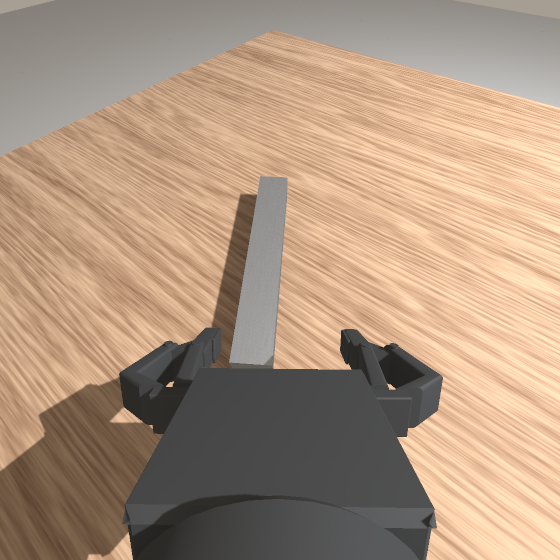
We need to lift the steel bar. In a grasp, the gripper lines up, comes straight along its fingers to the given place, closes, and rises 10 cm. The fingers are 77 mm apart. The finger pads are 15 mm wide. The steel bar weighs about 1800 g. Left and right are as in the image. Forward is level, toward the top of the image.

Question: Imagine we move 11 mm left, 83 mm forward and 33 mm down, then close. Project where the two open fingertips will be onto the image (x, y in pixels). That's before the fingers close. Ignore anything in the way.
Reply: (226, 263) and (310, 264)

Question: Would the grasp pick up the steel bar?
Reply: No

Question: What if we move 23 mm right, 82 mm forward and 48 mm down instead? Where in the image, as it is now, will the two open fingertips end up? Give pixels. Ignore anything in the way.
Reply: (264, 274) and (345, 274)
